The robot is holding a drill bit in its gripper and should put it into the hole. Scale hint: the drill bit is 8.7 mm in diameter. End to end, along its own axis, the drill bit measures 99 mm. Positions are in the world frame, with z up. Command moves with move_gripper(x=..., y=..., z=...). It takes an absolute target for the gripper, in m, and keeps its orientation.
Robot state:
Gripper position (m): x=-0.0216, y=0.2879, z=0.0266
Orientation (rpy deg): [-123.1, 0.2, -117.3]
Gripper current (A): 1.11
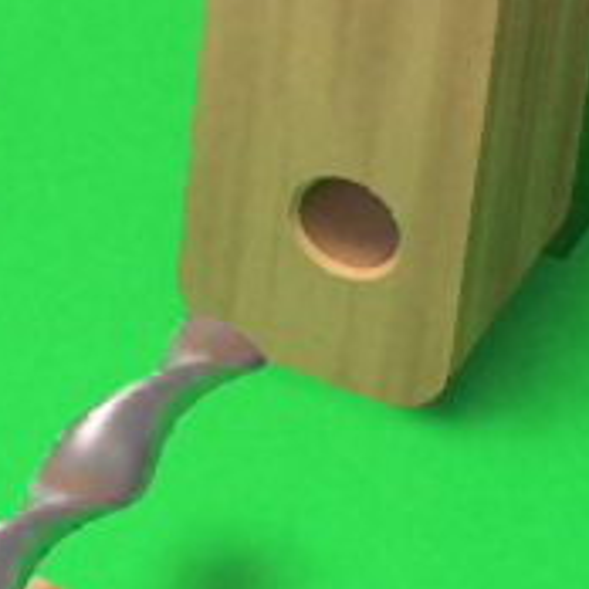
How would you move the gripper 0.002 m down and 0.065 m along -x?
move_gripper(x=-0.0866, y=0.2879, z=0.0246)
